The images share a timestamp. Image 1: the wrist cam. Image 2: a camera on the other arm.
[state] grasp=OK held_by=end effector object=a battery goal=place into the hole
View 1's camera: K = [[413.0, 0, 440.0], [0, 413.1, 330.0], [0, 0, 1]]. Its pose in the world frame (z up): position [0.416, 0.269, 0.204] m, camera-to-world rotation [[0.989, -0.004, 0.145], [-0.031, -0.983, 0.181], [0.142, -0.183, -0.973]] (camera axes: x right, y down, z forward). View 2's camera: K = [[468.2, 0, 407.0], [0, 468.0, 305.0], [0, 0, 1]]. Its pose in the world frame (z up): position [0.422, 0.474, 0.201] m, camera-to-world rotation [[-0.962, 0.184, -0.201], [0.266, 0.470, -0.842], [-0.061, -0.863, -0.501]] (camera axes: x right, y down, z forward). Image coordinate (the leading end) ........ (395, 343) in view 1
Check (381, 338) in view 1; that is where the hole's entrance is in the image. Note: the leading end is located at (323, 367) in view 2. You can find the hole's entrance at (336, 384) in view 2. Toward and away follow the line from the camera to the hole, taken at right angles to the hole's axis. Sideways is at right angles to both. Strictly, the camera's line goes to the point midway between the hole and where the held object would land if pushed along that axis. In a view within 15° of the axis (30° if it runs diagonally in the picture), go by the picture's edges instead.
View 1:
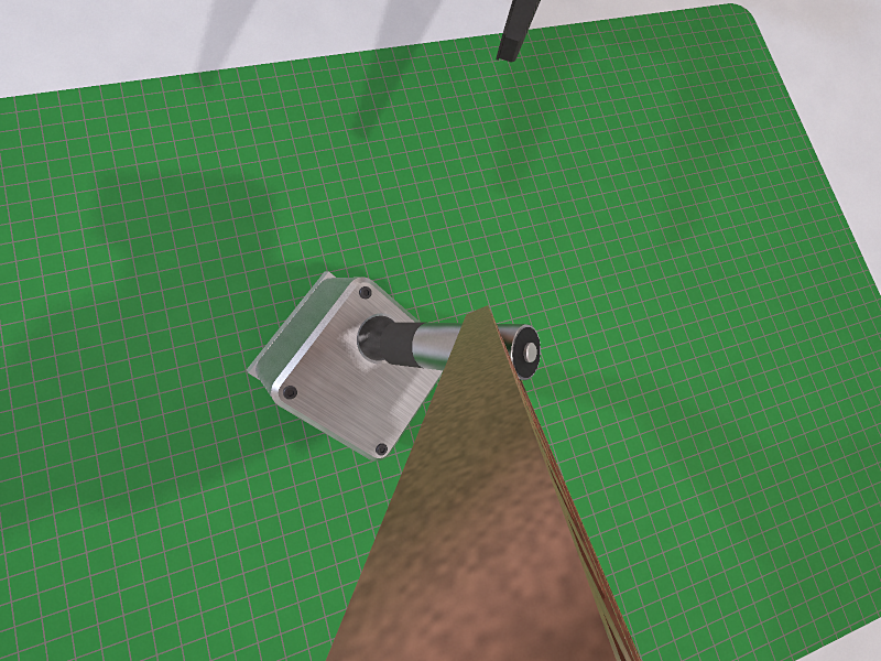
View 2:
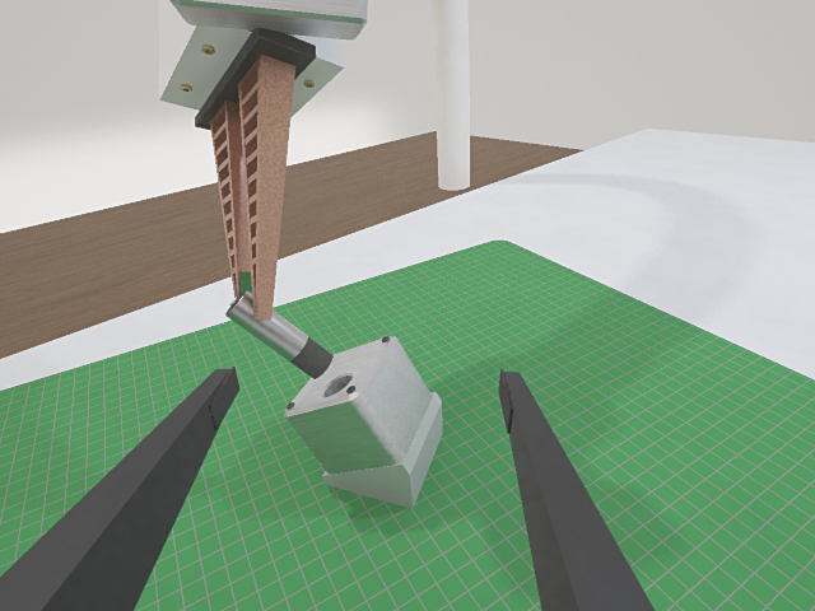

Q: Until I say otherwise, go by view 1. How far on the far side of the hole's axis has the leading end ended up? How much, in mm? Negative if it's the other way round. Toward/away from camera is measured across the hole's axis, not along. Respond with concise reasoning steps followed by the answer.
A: View 1: leading end at (395, 343), hole at (381, 338)
View 2: leading end at (323, 367), hole at (336, 384)
Let g be the gap along the axis, d the offset away from view 1's camera, and s the offset downward in view 1
s ≈ 0.1 mm
In view 1 it looks 4.9 mm out along the axis: 0.4 g + 0.92 d = 4.9
In view 2 it looks 10.5 mm out along the axis: 0.94 g + 0.15 d + 0.31 s = 10.5
Solving: g = 11.1 mm, d = 0.5 mm
Answer: 0.5
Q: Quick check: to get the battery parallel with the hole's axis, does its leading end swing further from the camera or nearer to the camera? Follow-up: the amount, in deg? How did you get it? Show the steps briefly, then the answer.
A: Leading end at (395, 343)
50 mm back along its center line: (527, 352)
If it were straight, that would be at (486, 371)
The difference has a component of 41.2 px further from the camera
At about 3.17 px/mm, that's 41.2 / 3.17 = 13.0 mm
Its back end leans asin(13.0 / 50) = 15° that way, so its leading end points nearer to the camera
Answer: 15 deg further
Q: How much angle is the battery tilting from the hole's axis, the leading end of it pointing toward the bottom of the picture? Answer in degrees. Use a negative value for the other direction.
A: 9
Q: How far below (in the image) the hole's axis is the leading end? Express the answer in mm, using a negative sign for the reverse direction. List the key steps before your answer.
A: Leading end at (395, 343), hole at (381, 338)
Gap along the axis ≈ 11.1 mm
Pushed straight in, it lands at (382, 339)
Its miss has a component of 0.2 px toward the bottom of the picture
Scale that way ≈ 2.81 px/mm
Offset = 0.2 / 2.81 = 0.1 mm
Answer: 0.1
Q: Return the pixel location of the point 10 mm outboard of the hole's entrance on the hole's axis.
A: (392, 342)
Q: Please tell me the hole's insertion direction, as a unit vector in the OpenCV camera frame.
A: [-0.51, -0.10, 0.85]
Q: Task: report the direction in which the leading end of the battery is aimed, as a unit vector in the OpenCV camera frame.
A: [-0.74, -0.03, 0.67]
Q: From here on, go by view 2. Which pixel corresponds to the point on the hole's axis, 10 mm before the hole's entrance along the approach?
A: (325, 368)
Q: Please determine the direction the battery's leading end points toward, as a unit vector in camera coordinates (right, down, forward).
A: [0.70, 0.61, 0.36]
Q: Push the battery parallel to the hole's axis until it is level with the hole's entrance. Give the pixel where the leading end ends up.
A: (336, 385)
